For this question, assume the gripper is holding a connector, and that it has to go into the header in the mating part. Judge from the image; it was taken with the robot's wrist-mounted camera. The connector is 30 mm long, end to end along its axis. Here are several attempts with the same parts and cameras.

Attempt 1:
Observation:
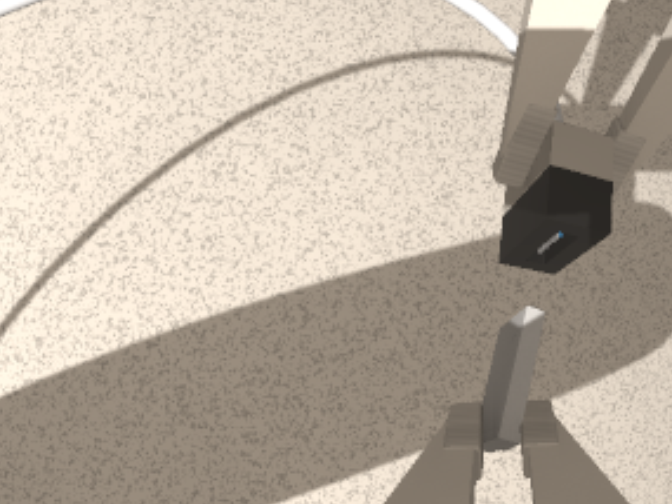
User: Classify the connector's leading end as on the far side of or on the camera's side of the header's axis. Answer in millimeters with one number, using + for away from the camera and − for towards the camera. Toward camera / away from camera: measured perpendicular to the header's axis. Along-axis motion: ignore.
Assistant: 3.5
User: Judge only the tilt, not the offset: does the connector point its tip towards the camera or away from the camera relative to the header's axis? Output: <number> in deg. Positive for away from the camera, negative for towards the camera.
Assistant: 5

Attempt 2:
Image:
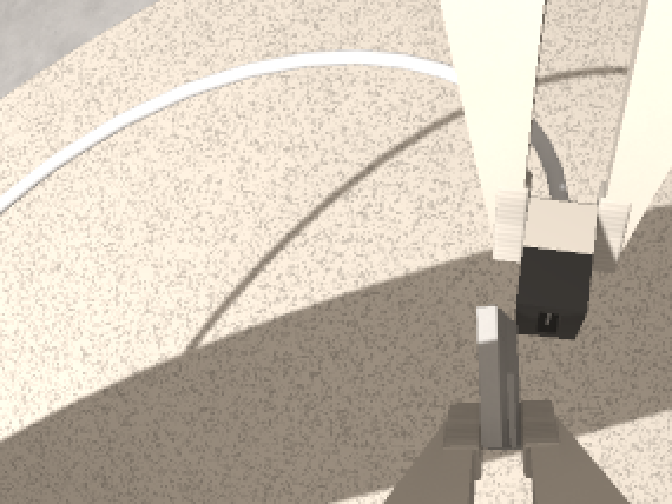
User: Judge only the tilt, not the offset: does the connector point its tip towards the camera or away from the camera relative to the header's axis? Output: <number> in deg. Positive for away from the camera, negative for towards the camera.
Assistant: 0

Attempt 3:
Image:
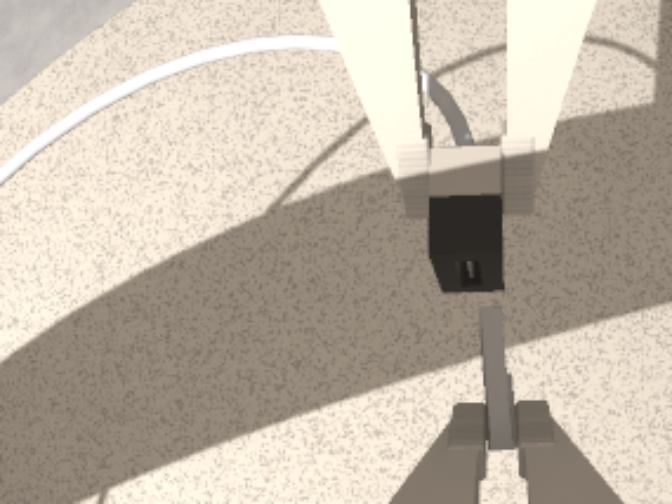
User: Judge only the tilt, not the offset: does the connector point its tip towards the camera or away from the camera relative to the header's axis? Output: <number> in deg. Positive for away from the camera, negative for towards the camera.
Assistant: -3
